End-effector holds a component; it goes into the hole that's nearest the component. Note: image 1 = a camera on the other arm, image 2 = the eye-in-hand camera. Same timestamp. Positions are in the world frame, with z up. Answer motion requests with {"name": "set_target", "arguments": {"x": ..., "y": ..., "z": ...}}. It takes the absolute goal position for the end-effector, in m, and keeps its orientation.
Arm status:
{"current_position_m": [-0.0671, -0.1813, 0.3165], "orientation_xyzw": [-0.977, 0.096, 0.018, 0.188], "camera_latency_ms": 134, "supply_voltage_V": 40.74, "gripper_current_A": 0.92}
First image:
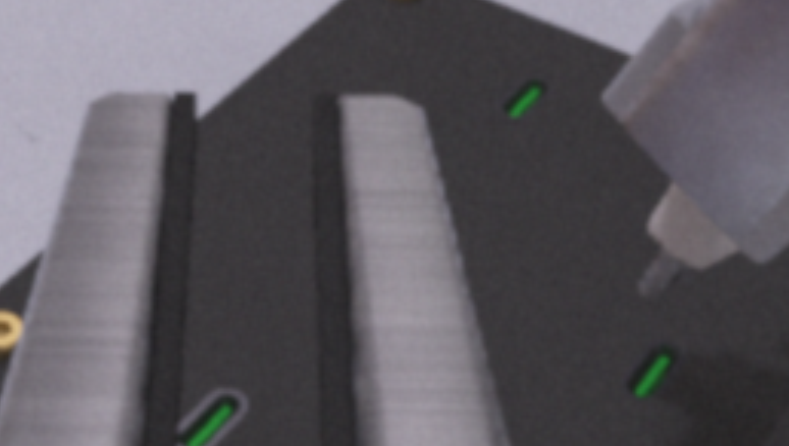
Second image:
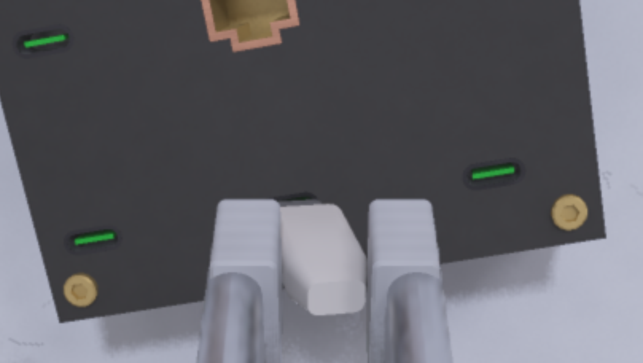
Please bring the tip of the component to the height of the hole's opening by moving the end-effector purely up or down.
{"name": "set_target", "arguments": {"x": -0.0671, "y": -0.1813, "z": 0.3074}}
